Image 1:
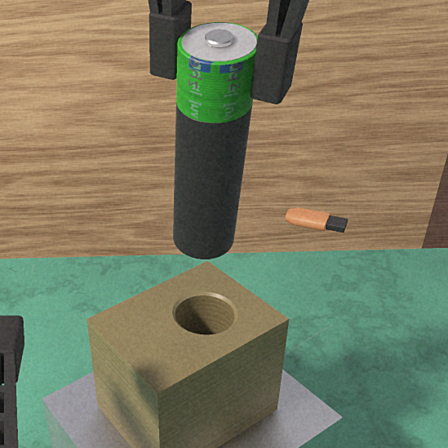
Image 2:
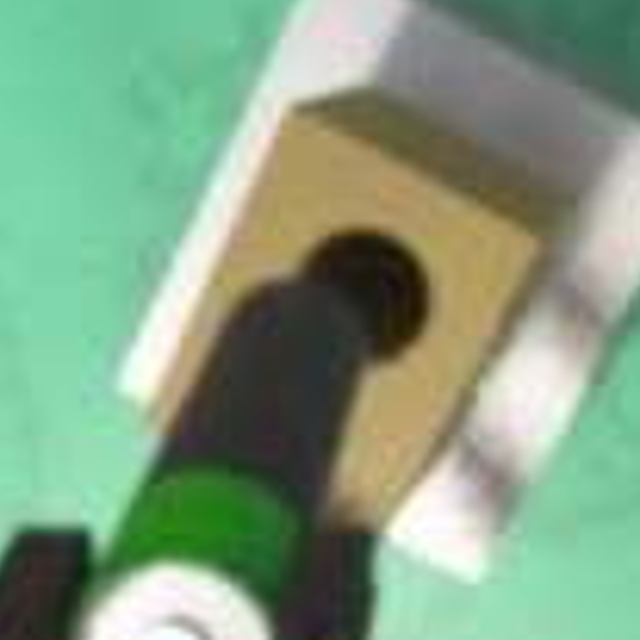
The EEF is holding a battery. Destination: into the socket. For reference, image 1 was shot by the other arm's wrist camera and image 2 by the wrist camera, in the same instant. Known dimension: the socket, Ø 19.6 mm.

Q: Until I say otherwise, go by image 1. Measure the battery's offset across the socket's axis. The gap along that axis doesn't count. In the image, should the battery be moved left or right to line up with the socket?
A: Right
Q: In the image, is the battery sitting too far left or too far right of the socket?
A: Left
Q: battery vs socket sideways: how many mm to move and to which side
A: 1.0 mm, right
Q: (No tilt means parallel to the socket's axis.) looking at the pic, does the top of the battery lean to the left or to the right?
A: right
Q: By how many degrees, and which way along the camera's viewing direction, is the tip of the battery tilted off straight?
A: 13° away from the camera
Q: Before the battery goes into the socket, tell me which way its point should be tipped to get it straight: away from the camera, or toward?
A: Toward
